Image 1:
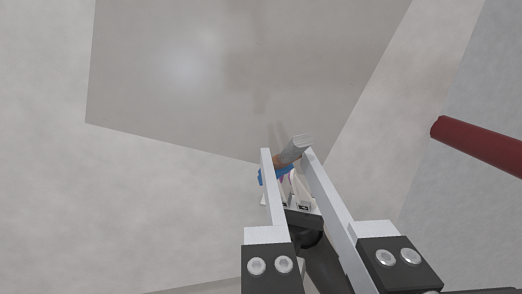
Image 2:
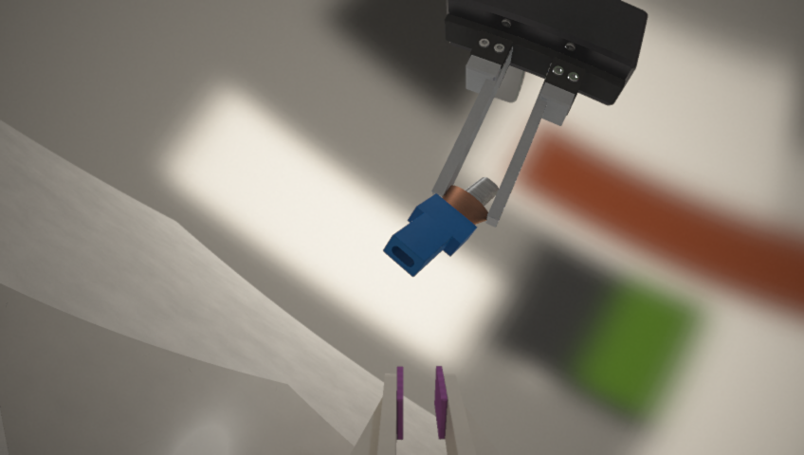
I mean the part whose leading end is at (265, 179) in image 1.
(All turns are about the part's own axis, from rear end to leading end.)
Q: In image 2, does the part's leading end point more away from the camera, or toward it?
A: Toward
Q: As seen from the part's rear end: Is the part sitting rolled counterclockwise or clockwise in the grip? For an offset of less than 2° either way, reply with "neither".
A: Counterclockwise
